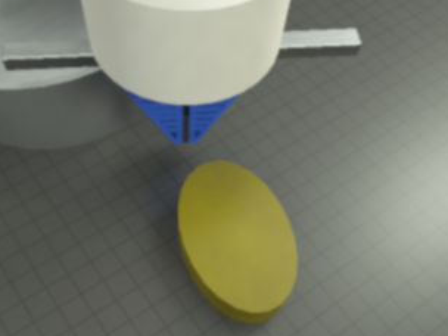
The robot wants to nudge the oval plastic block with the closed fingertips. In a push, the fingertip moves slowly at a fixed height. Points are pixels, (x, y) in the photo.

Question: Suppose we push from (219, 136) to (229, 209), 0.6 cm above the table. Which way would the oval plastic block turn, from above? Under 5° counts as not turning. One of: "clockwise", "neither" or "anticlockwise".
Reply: neither
